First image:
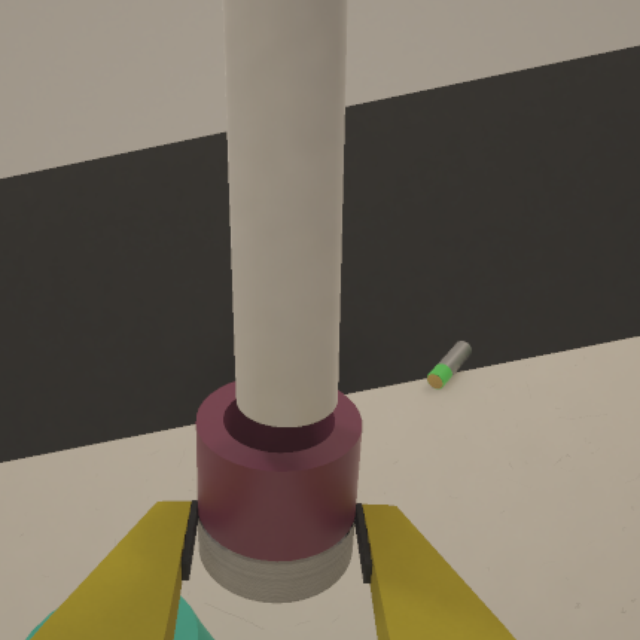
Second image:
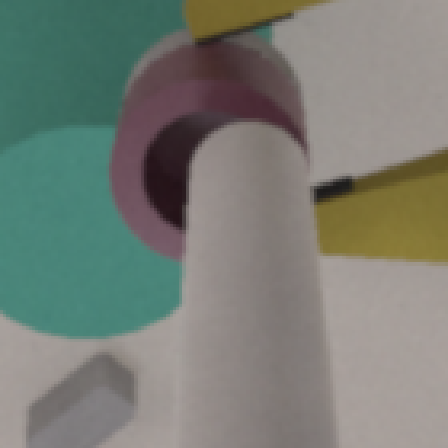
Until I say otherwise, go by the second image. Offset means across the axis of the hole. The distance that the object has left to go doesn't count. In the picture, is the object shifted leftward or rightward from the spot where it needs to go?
It's shifted rightward.
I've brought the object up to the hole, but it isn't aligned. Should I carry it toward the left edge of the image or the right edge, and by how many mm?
The left edge, 6.1 mm
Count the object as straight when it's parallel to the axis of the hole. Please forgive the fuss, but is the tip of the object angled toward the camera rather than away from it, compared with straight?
Yes
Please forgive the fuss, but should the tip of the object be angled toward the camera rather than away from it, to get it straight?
No
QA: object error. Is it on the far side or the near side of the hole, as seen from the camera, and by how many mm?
Near side, 3.5 mm
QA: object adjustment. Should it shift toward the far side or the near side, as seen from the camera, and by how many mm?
Far side, 3.5 mm
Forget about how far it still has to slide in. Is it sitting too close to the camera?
Yes
